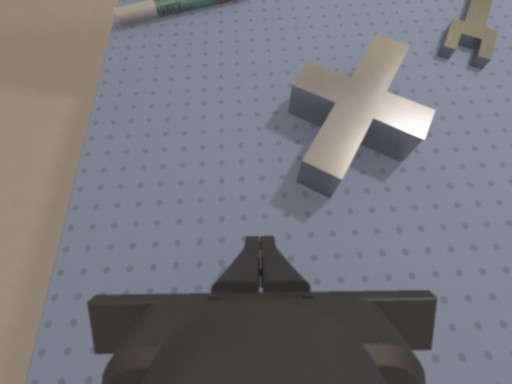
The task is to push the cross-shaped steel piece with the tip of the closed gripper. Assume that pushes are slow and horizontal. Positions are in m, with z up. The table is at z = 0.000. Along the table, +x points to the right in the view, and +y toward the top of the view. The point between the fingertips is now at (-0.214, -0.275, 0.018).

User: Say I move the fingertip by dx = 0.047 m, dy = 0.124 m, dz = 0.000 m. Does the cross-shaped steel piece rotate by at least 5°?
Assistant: Yes.
